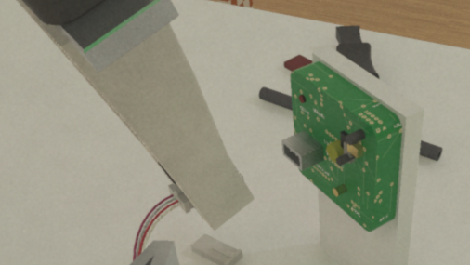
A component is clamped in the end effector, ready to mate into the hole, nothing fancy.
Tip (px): [236, 172]
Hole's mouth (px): [291, 155]
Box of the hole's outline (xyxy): [283, 143, 300, 167]
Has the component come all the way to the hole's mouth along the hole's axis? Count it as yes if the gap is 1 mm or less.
No
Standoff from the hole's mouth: 27.2 mm
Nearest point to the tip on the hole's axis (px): [235, 181]
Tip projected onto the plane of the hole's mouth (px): [294, 146]
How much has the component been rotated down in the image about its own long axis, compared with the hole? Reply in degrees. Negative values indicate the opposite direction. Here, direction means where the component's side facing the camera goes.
0
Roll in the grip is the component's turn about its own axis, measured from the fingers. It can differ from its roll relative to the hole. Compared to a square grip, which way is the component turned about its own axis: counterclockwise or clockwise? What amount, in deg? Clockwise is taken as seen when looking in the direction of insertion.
0 degrees
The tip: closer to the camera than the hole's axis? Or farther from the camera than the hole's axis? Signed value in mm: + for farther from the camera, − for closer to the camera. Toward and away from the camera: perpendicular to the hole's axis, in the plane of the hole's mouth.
-6.0
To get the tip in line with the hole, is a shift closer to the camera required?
No
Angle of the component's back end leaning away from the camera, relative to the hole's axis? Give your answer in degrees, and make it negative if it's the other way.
0
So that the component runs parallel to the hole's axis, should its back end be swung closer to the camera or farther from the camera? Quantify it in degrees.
0 degrees
